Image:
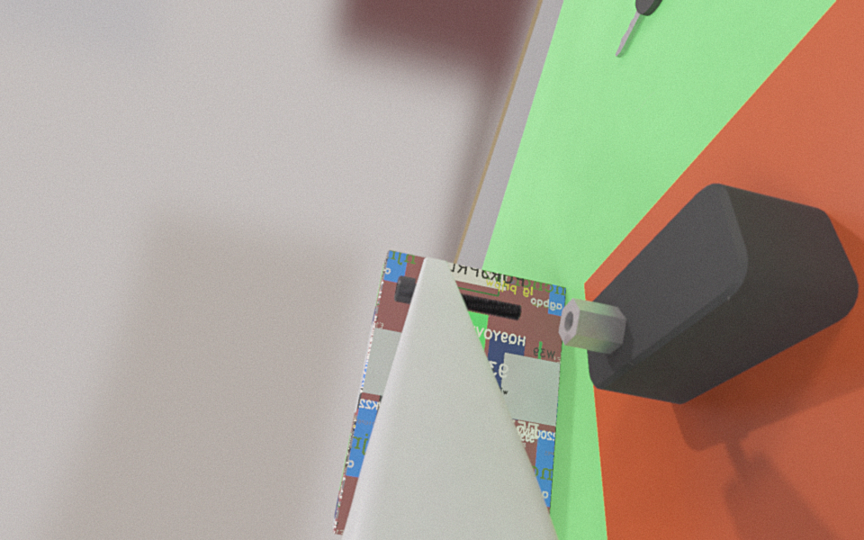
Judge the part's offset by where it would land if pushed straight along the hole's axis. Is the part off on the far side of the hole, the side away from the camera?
Yes
